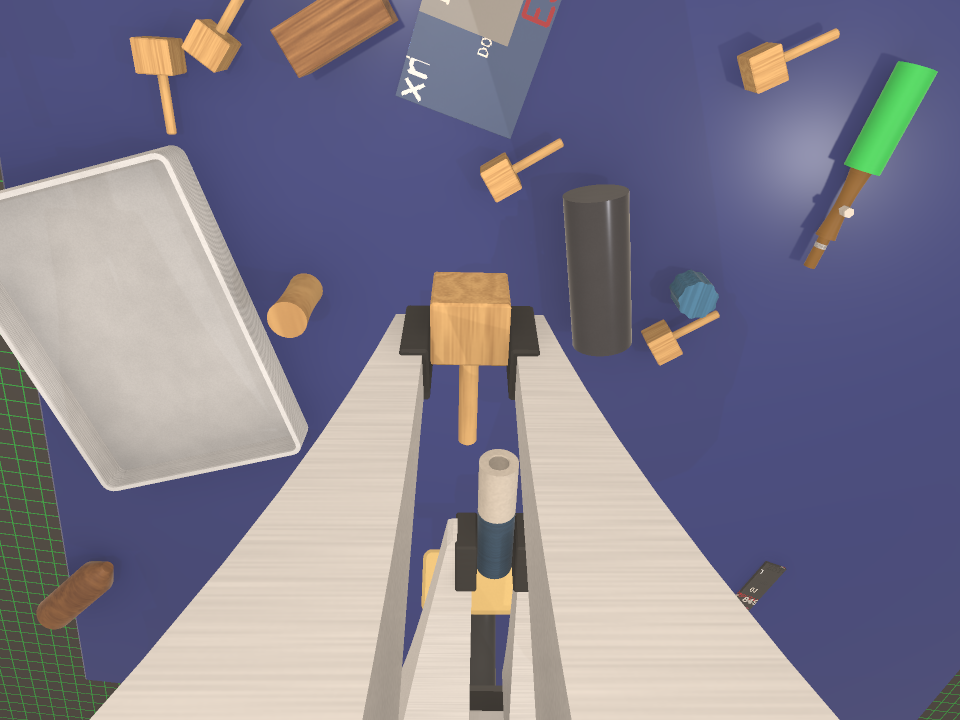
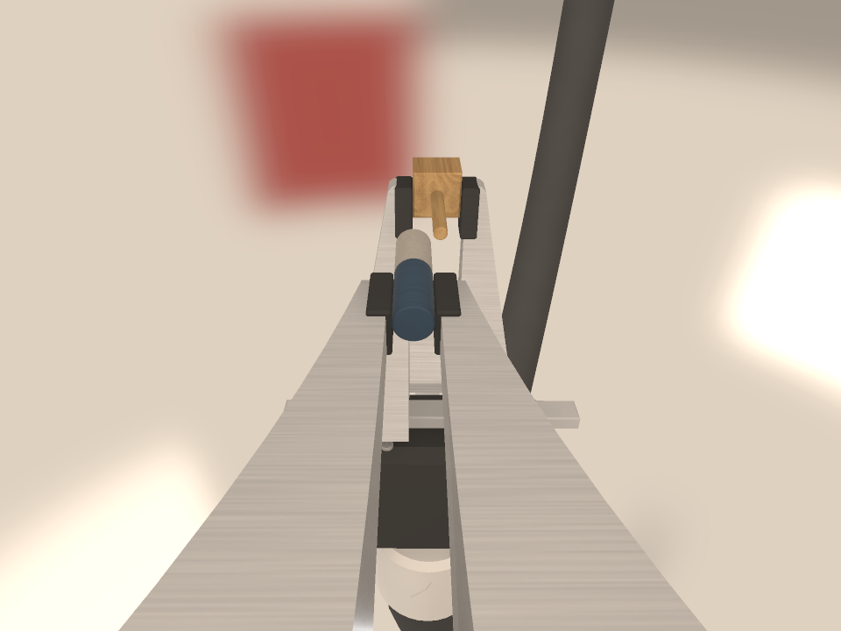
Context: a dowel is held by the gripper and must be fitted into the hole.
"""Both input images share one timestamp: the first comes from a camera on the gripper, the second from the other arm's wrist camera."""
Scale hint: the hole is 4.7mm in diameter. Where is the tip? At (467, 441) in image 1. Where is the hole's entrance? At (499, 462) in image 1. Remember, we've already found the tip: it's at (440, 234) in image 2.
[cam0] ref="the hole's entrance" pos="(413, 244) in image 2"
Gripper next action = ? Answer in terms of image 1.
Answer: Shift the dowel 7.4 mm right. Then push it straight in.
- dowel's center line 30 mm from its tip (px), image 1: (469, 323)
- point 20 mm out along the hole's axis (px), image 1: (502, 392)
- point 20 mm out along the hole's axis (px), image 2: (413, 213)
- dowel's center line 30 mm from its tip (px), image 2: (436, 189)
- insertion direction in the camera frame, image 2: [0.01, 0.57, -0.82]
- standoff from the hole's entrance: 6.4 mm
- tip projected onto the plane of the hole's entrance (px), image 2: (441, 245)
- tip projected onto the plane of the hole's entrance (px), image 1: (467, 462)
